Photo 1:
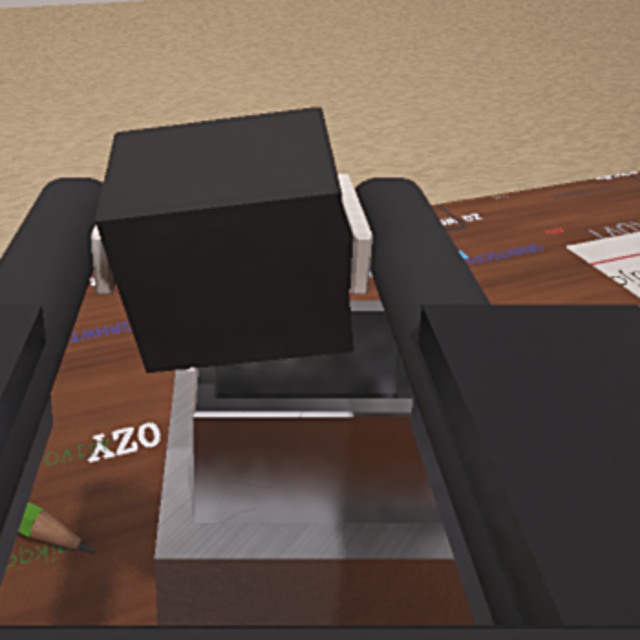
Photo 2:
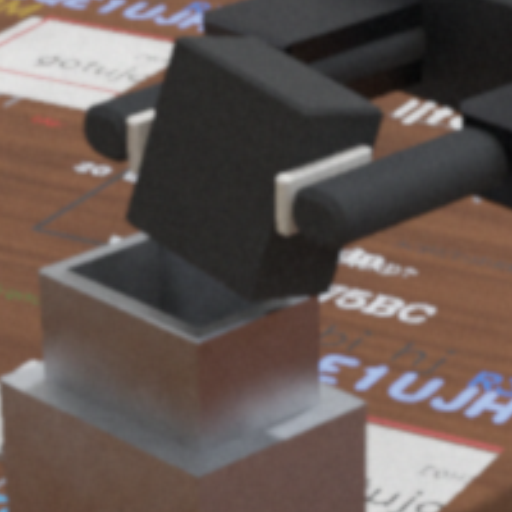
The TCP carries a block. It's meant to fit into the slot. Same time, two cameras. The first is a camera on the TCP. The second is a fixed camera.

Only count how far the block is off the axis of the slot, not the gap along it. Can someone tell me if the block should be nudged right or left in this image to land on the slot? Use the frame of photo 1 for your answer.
It should be nudged right.
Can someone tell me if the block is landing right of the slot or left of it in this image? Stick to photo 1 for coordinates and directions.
It's landing left of it.
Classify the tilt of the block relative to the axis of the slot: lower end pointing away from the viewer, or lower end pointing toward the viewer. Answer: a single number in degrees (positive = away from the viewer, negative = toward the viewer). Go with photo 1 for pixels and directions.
16
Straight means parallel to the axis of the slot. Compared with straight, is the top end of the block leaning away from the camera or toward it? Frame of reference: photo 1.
Toward
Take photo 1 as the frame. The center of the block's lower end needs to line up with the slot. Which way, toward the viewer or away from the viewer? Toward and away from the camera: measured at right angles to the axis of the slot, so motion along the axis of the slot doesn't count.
Away
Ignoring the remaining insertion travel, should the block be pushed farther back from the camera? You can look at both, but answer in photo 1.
Yes.
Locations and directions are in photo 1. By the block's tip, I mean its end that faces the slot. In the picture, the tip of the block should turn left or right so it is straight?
left
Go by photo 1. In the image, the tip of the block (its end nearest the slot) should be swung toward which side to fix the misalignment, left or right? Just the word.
left
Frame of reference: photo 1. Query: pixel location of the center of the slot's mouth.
[317, 350]
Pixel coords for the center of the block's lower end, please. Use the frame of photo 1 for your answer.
[247, 314]
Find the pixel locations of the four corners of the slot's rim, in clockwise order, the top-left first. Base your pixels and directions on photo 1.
[217, 310], [403, 310], [438, 398], [214, 398]
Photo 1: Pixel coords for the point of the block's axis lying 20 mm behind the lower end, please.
[229, 224]
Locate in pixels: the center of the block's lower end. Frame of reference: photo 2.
[225, 260]
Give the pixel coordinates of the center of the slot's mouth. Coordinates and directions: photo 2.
[177, 280]
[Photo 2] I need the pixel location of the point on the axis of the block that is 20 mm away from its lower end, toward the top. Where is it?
[258, 146]
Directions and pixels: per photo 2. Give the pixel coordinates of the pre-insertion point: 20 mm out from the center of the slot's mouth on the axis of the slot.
[174, 167]
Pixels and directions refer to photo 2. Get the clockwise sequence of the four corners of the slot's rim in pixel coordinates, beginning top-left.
[64, 269], [158, 234], [292, 291], [198, 329]
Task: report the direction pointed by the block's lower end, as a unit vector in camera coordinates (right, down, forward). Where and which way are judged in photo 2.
[-0.29, 0.89, 0.36]
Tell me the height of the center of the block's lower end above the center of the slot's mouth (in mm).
7
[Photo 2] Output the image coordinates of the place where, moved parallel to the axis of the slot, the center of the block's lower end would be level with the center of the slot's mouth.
[226, 300]
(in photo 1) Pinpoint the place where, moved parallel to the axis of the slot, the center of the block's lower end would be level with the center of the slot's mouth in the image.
[247, 351]
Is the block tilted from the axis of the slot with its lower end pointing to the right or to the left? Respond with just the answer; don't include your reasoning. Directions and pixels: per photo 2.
Left
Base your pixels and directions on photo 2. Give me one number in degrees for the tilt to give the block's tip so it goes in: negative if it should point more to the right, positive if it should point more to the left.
-17°
